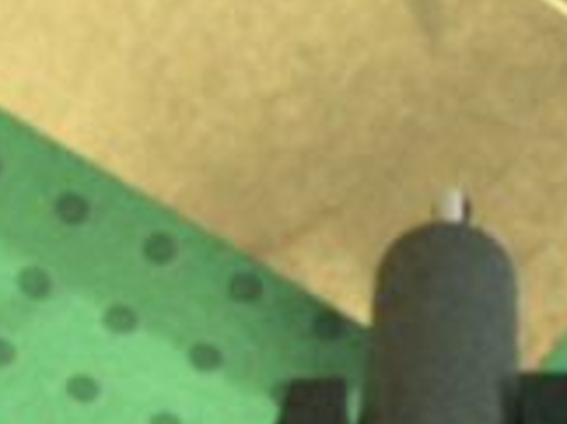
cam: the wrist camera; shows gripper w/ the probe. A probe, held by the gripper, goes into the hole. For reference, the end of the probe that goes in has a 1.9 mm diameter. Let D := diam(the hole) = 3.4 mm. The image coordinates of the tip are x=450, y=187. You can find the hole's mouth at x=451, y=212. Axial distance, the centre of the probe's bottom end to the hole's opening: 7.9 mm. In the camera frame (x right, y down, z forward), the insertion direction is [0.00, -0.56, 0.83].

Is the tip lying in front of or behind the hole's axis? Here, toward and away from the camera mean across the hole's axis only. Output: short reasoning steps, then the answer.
Tip at x=450, y=187, hole at x=451, y=212
Gap along the axis ≈ 7.9 mm
Pushed straight in, it lands at x=448, y=142
Its miss has a component of 69.7 px toward the viewer
Scale that way ≈ 10.66 px/mm
Offset = 69.7 / 10.66 = 6.5 mm
Answer: In front

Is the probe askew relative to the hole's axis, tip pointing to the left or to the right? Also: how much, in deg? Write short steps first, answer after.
Tip at x=450, y=187
30 mm back along its center line: x=442, y=354
If it were straight, that would be at x=460, y=394
The difference has a component of 15.9 px to the left
At about 14.84 px/mm, that's 15.9 / 14.84 = 1.1 mm
Its rear end leans asin(1.1 / 30) = 2° that way, so its tip points to the right
Answer: 2° right

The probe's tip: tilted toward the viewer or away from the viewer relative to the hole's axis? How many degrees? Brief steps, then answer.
If it were straight, the probe would be seen about 28° from end-on
It's seen about 22° from end-on
Its rear end leans 28 - 22 = 6° toward the viewer, so its tip points away from the viewer
Answer: 6° away
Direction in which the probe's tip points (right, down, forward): [0.04, -0.47, 0.88]
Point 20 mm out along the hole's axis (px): x=457, y=337
